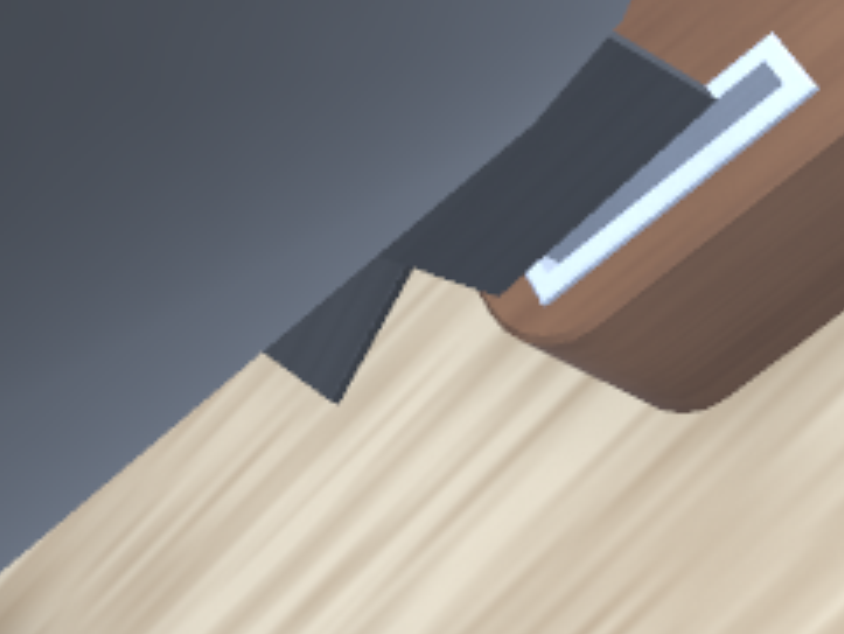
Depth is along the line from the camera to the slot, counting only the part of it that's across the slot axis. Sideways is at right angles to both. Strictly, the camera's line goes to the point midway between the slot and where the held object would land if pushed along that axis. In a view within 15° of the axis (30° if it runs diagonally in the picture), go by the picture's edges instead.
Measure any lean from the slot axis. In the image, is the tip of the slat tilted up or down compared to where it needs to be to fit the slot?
up
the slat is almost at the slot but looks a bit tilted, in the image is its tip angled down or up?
its tip is angled up.
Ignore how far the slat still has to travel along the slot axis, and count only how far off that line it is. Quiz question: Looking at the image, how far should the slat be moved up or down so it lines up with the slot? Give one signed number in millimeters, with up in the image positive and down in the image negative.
+6 mm
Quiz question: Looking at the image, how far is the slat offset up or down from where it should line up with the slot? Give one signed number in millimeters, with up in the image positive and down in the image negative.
-6 mm
